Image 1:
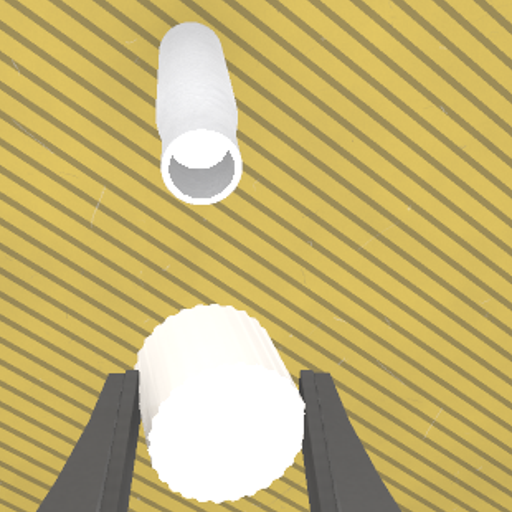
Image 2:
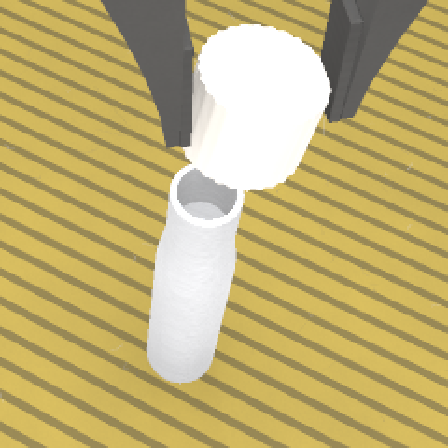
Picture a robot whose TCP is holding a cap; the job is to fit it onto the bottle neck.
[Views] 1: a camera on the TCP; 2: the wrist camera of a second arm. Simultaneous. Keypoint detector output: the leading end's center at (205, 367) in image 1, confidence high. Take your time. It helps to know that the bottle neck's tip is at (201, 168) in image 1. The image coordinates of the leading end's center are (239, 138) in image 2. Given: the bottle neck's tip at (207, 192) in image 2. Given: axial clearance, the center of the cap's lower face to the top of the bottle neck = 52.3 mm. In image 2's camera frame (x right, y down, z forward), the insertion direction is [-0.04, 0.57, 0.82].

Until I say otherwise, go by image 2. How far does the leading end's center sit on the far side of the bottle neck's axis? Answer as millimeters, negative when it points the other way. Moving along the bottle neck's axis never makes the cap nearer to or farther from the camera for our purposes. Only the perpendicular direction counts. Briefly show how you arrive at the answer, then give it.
Image 2: leading end at (239, 138), bottle neck at (207, 192)
Image 1: leading end at (205, 367), bottle neck at (201, 168)
Let g be the gap along the axis, d the offset away from image 2's camera, and s the offset to the right in image 2
s ≈ 4.9 mm
In image 2 it looks 11.7 mm out along the axis: 0.49 g + 0.87 d - 0.02 s = 11.7
In image 1 it looks 35.2 mm out along the axis: 0.38 g - 0.83 d + 0.41 s = 35.2
Solving: g = 52.4 mm, d = -16.0 mm
Final answer: -16.0

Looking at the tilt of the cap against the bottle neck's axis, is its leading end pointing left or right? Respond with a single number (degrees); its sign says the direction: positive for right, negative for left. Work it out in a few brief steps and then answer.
Leading end at (239, 138)
10 mm back along its center line: (252, 106)
If it were straight, that would be at (245, 110)
The difference has a component of 5.8 px right
At about 5.26 px/mm, that's 5.8 / 5.26 = 1.1 mm
Its rear end leans asin(1.1 / 10) = 6° that way, so its leading end points left
Final answer: -6

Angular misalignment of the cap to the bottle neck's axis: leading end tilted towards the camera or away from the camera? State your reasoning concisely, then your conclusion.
If it were straight, the cap would be seen about 33° from end-on
It's seen about 41° from end-on
Its rear end leans 41 - 33 = 8° away from the camera, so its leading end points towards the camera
Final answer: Towards

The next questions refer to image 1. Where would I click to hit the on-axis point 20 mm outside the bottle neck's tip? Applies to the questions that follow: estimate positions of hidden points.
(205, 205)

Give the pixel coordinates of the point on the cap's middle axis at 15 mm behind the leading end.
(223, 417)

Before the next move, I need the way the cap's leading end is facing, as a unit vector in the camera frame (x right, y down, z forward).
[-0.23, -0.31, 0.92]

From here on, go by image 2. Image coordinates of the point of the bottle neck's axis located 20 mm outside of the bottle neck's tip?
(214, 150)

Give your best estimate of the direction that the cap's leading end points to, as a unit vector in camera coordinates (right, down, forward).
[-0.17, 0.64, 0.75]

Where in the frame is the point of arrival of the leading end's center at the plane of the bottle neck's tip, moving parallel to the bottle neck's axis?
(216, 254)

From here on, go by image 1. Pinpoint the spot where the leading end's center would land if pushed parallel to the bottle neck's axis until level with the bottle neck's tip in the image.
(196, 234)

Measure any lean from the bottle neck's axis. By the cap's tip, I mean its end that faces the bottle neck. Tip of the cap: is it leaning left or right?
Left.

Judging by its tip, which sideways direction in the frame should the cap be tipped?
Right

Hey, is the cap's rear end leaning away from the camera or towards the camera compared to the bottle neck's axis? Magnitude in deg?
Towards, 4°

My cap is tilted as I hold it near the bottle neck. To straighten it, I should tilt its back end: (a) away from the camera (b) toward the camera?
a
